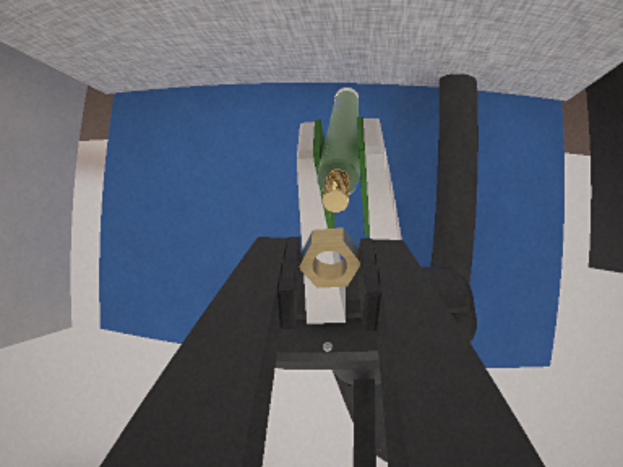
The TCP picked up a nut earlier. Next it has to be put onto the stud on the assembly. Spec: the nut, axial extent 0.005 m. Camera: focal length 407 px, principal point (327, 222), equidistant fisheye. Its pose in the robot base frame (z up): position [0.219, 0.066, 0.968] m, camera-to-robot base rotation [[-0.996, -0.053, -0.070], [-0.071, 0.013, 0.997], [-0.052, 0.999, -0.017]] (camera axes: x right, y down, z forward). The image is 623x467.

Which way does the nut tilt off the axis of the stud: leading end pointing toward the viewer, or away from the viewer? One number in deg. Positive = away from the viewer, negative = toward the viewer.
1.3
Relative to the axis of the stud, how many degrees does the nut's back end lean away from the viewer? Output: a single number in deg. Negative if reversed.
-1.3
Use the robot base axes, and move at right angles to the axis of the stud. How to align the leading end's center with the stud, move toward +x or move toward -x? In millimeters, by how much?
+x, 0.1 mm
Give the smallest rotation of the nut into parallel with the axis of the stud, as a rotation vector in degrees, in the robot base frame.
[-1, 1, 3]
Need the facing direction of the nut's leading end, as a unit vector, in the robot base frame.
[-0.05, 0.87, -0.49]
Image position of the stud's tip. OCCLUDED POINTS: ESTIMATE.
(335, 201)
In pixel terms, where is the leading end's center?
(330, 250)
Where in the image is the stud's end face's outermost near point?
(336, 190)
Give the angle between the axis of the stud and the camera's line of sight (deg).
26.8°
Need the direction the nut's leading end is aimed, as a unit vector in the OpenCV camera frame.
[0.02, -0.48, 0.88]
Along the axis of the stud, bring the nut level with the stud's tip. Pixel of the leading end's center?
(335, 206)
